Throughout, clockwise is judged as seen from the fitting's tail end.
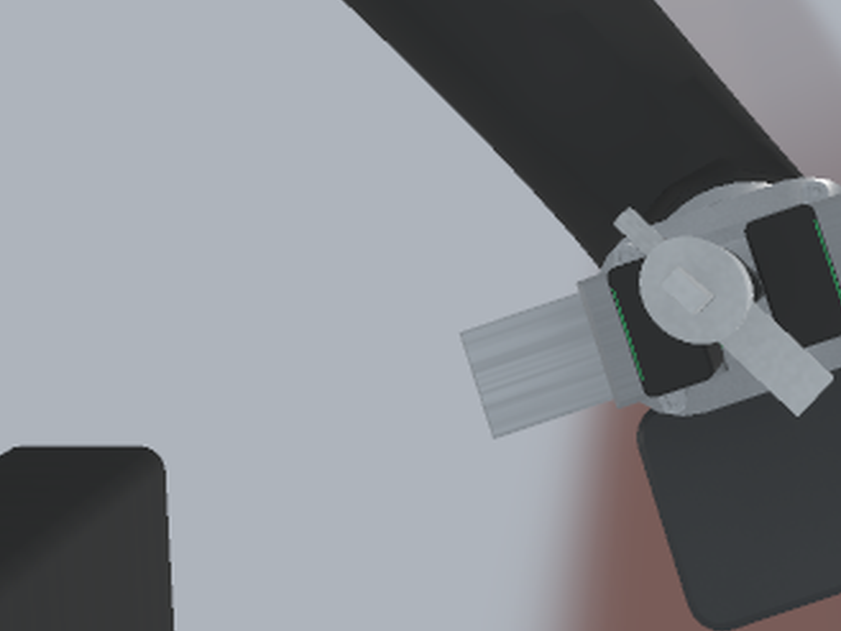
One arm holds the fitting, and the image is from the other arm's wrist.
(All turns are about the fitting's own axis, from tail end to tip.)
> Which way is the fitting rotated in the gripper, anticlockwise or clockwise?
Clockwise

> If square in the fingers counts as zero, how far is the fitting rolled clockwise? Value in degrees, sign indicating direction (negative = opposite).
28
